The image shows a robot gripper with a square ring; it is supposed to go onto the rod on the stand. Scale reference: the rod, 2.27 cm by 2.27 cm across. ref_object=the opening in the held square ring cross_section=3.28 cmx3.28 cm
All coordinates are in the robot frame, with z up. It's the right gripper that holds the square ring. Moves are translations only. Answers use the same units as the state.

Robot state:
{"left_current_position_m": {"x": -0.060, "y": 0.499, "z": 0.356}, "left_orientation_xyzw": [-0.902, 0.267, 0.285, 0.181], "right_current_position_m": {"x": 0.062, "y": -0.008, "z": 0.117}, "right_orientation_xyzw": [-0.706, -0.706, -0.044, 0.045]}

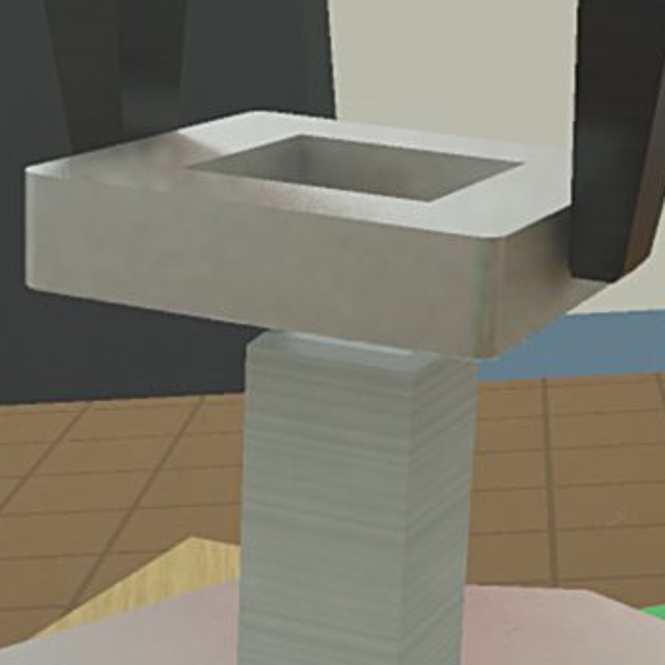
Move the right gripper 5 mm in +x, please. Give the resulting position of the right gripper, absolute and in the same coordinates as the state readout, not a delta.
{"x": 0.067, "y": -0.008, "z": 0.117}
